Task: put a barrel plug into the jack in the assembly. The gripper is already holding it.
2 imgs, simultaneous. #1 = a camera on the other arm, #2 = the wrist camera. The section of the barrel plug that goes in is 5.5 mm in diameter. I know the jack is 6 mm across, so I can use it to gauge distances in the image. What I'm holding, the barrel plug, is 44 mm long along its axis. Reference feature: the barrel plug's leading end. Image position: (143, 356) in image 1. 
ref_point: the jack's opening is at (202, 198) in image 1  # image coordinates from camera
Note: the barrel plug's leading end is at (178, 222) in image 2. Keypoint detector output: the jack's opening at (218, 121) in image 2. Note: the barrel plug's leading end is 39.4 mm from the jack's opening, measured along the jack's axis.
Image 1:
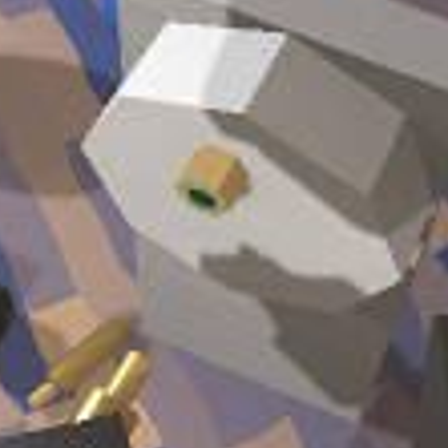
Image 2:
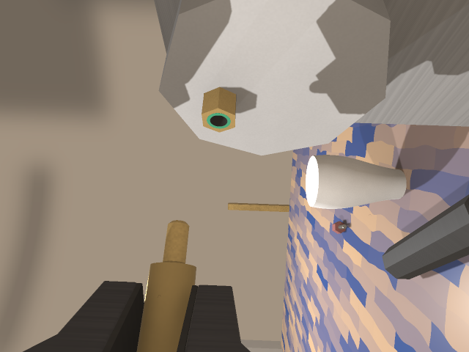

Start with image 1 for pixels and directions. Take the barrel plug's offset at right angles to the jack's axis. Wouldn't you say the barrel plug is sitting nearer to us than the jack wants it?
Yes

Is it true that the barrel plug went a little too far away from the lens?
No

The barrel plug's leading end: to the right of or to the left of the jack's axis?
right

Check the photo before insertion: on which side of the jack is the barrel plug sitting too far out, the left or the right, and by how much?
The right, 5.2 mm
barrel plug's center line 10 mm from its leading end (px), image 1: (115, 400)
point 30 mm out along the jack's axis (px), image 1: (134, 316)
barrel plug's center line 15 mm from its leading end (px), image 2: (171, 284)
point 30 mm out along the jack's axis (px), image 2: (212, 201)
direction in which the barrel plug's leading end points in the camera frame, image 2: [0.03, -0.89, 0.45]
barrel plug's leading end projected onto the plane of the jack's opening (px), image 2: (194, 106)
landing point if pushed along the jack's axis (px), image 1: (234, 193)

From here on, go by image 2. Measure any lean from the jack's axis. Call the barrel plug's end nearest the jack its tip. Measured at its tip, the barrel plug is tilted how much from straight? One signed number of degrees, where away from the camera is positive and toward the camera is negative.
-2°
